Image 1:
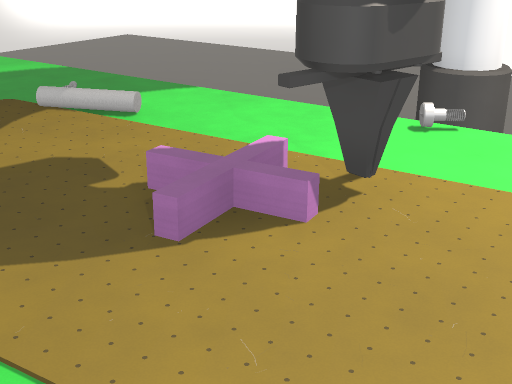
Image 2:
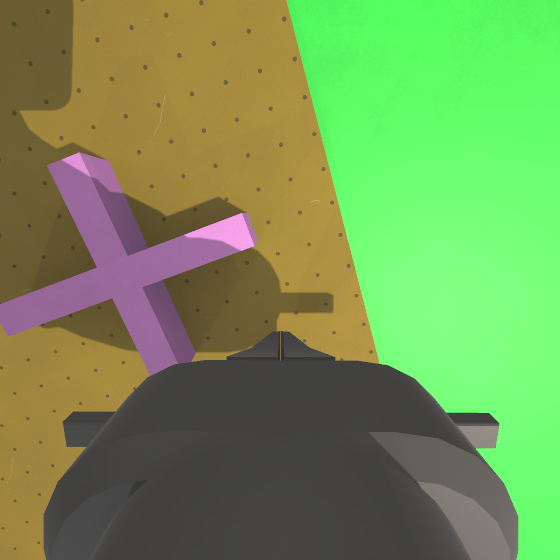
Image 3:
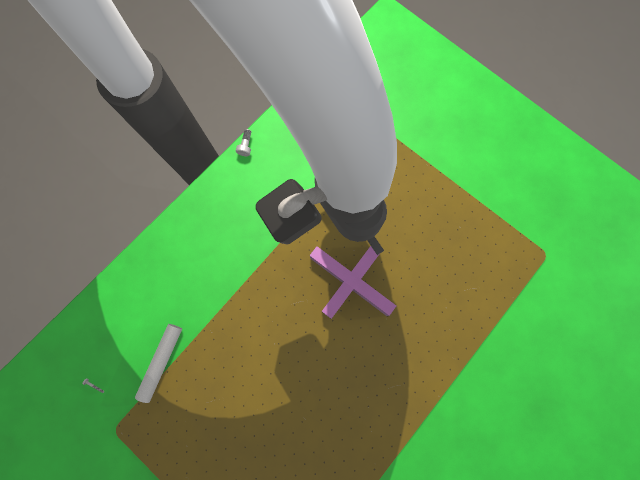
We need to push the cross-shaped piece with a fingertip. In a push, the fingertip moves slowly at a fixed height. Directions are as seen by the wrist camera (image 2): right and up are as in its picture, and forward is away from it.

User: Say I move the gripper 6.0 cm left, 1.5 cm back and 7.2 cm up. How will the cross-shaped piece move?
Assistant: It slides, and turns counterclockwise by about 45° (seen from above).
